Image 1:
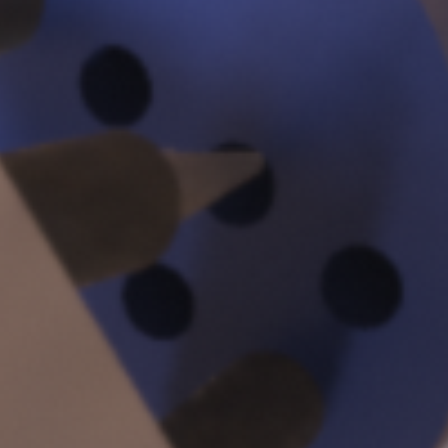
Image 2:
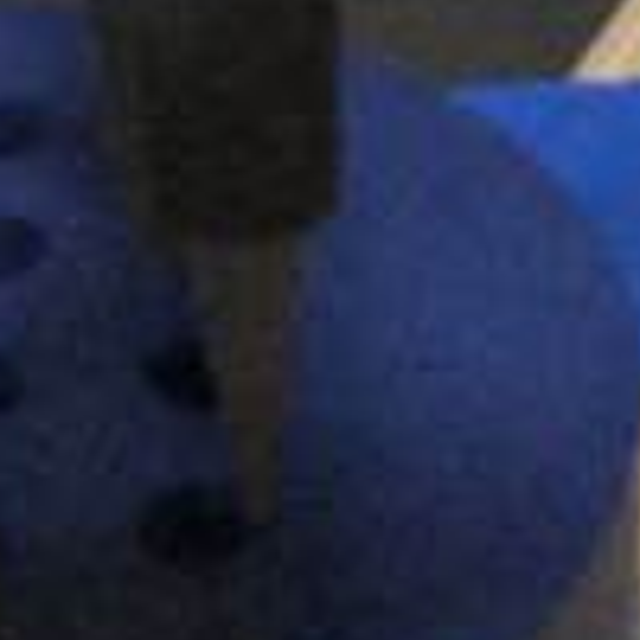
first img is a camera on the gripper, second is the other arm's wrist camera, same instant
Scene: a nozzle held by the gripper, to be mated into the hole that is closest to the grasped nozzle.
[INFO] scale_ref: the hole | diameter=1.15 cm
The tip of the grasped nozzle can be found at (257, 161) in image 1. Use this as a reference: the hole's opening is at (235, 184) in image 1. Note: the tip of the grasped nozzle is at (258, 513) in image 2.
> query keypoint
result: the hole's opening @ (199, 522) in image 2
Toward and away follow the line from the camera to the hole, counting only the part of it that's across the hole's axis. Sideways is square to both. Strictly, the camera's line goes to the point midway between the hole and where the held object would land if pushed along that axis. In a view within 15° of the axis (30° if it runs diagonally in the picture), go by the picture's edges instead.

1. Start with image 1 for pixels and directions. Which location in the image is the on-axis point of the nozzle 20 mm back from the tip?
(175, 185)
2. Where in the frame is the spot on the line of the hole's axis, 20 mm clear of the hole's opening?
(161, 230)
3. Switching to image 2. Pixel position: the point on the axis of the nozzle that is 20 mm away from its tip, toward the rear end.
(249, 315)
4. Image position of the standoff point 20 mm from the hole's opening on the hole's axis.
(169, 343)
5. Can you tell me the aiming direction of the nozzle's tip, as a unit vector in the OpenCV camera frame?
[-0.08, 0.77, 0.63]
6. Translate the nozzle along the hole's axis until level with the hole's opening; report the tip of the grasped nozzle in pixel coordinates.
(260, 526)
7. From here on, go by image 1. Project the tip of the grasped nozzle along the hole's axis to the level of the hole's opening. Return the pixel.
(262, 158)
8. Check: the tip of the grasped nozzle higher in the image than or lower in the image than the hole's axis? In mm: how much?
1.1 mm higher
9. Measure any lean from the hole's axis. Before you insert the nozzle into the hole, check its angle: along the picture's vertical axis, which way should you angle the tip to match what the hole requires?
Up
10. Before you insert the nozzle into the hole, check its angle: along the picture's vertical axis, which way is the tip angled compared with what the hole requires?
Down
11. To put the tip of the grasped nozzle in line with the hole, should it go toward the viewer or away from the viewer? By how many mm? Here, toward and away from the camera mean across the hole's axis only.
5.4 mm away
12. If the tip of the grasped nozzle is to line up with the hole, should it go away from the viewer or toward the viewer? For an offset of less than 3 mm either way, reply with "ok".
Away
